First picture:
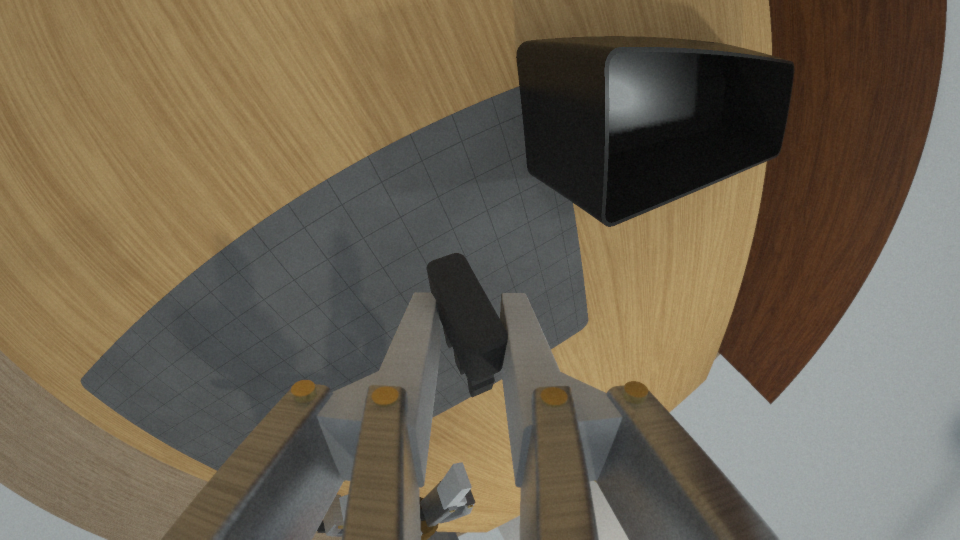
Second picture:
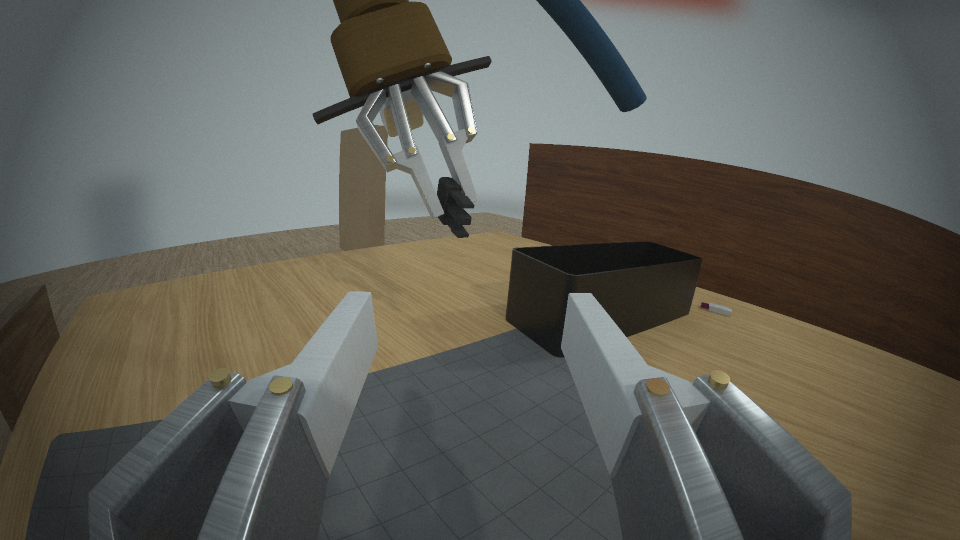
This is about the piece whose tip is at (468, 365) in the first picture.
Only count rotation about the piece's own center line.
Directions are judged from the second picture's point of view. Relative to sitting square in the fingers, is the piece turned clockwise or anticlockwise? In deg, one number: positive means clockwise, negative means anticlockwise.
+24
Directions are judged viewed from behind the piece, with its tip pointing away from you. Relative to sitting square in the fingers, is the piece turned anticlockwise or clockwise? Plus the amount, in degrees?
24 degrees anticlockwise
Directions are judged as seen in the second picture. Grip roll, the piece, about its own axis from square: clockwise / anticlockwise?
clockwise
